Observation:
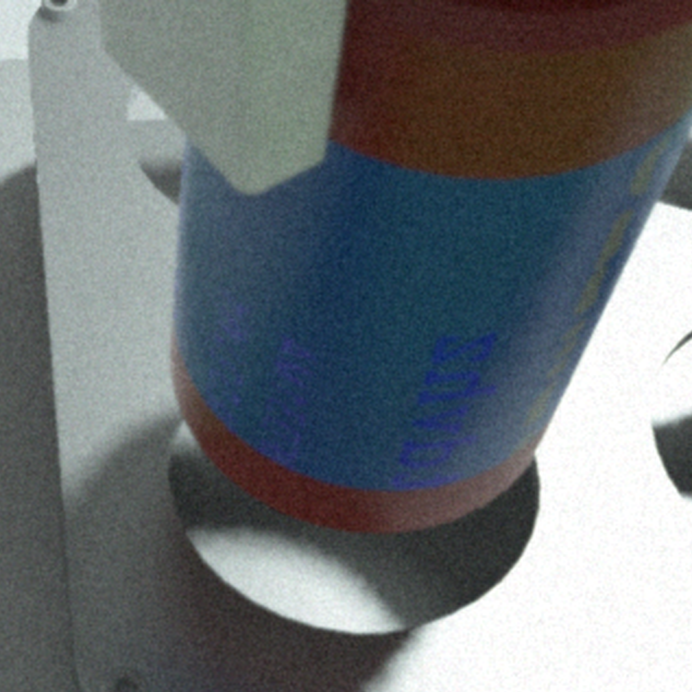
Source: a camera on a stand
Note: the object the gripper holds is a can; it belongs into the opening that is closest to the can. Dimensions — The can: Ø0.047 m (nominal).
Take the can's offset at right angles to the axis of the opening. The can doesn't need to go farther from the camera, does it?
No, it doesn't.

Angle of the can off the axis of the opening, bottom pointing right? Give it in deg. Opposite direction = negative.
-2

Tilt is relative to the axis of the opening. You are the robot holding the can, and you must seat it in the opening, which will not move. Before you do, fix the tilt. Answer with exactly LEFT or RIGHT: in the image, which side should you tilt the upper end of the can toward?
LEFT

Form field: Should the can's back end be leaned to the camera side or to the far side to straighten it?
The back end should be leaned 6° to the far side.

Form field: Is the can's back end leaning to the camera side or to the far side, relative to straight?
The back end leans 6° to the camera side.
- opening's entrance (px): (354, 469)
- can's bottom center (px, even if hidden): (360, 369)
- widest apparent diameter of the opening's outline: 375 px
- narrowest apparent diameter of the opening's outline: 301 px
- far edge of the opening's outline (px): (383, 329)
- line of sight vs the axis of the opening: 36 deg
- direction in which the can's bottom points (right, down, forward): [-0.01, 0.46, 0.89]
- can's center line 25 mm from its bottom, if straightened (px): (389, 228)
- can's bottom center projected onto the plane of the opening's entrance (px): (342, 457)
